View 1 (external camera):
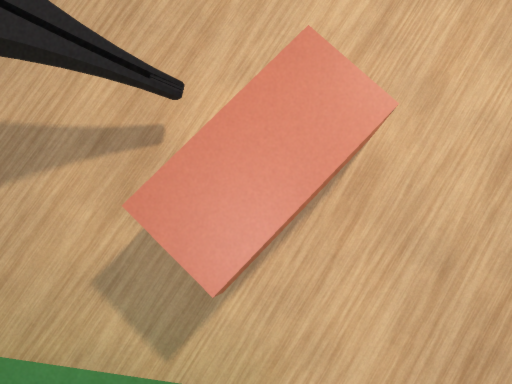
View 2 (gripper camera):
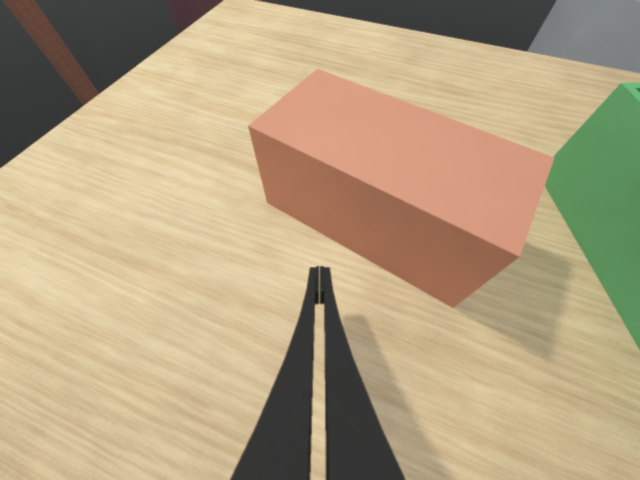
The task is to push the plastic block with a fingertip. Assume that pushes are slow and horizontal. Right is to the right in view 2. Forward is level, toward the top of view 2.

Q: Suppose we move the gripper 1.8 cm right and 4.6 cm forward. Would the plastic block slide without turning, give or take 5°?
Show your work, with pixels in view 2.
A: The push goes from (319, 272) to (358, 183).
In view 2, it goes mostly up.
The center of mass is at (383, 184).
The push's line passes left of the center of mass.
Pushing up, left of the center of mass, turns it clockwise.
Answer: No.
